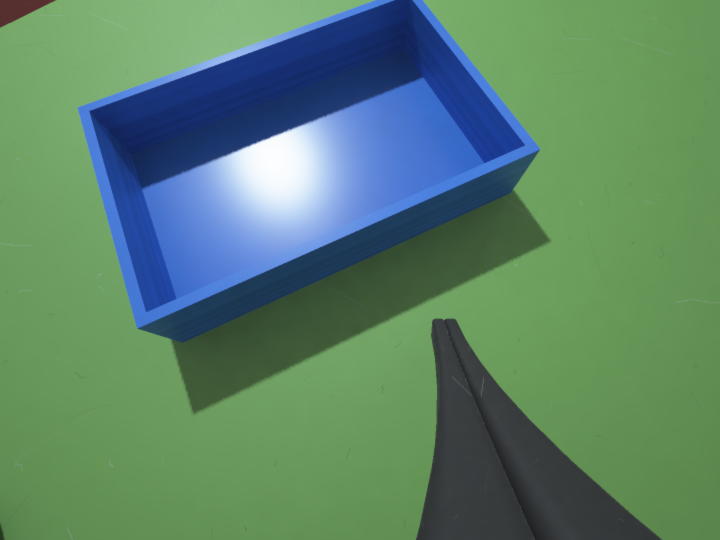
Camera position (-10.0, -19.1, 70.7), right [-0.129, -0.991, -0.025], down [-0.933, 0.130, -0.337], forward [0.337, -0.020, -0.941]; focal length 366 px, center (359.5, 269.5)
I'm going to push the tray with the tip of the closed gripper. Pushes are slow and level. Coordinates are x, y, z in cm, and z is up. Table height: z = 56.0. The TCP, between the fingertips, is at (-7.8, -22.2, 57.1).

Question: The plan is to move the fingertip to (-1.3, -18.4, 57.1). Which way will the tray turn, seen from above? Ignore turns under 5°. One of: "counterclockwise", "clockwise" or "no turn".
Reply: no turn
